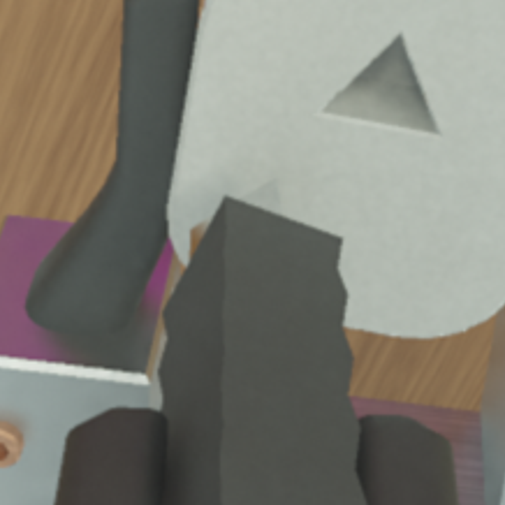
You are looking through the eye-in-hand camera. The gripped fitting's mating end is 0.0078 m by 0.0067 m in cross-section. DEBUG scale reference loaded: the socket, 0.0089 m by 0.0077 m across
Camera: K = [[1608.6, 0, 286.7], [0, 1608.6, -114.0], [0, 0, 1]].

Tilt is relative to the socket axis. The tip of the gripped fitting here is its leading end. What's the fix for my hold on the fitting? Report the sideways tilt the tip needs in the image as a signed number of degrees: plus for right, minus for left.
6°
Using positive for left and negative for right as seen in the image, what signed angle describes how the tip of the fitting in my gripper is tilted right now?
6°
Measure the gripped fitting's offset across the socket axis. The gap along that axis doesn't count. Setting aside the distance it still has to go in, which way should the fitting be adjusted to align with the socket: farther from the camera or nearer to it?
Nearer
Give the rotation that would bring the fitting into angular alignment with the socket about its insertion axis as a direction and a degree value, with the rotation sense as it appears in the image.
anticlockwise 15 deg
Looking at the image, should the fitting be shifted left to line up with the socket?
No
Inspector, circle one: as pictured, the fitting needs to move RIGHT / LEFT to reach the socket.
Right
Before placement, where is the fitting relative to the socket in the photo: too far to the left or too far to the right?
It's too far to the left.
